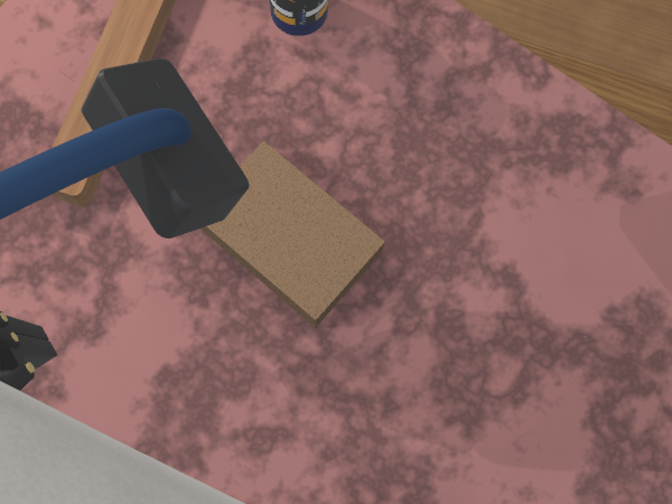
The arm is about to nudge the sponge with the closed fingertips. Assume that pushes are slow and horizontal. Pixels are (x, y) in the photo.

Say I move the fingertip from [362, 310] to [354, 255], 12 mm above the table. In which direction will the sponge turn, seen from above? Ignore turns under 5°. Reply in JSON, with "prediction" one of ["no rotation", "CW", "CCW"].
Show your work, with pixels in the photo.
In the photo, it goes mostly up.
The center of mass is at [289, 234].
The push's line passes right of the center of mass.
Pushing up, right of the center of mass, turns it counterclockwise.
Answer: {"prediction": "CCW"}
